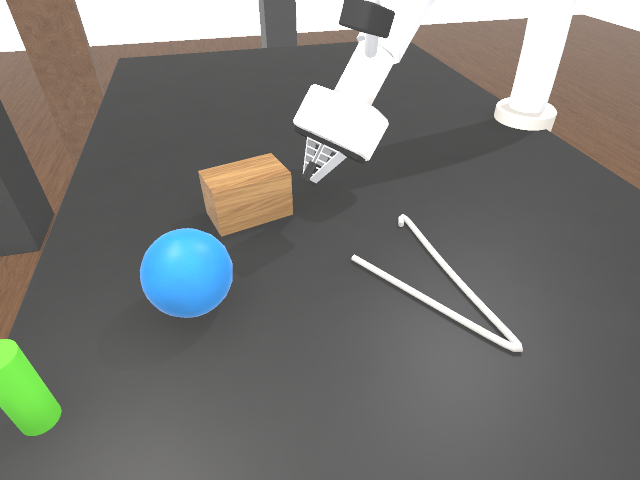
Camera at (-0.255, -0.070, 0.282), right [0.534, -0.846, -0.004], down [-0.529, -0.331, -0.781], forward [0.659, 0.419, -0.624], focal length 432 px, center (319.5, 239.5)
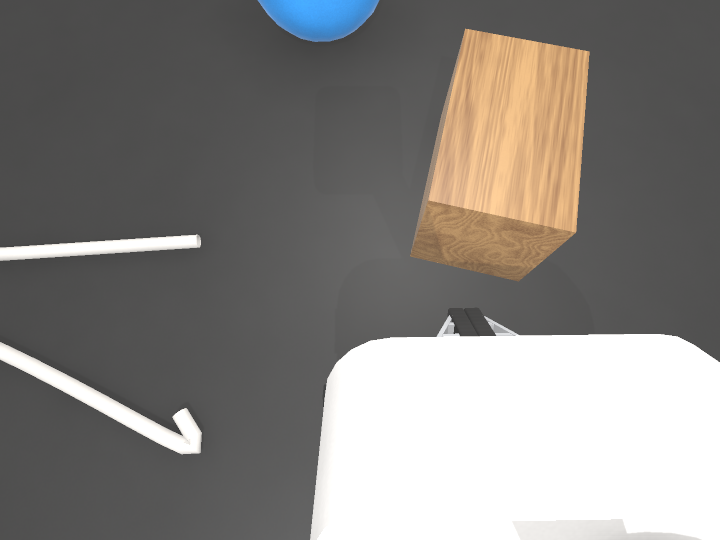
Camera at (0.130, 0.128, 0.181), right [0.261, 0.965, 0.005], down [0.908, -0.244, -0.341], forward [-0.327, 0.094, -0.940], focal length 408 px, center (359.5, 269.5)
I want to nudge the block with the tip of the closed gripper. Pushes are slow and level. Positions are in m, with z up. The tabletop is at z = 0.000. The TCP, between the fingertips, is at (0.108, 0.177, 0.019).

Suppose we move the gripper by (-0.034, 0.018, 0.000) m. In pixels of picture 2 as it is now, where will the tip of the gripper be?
(474, 239)

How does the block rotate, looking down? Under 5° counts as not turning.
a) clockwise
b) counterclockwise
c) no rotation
c

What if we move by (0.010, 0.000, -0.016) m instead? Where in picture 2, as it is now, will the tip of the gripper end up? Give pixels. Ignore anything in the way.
(460, 355)

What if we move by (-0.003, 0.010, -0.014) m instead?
(473, 320)

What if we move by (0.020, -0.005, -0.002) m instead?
(467, 378)
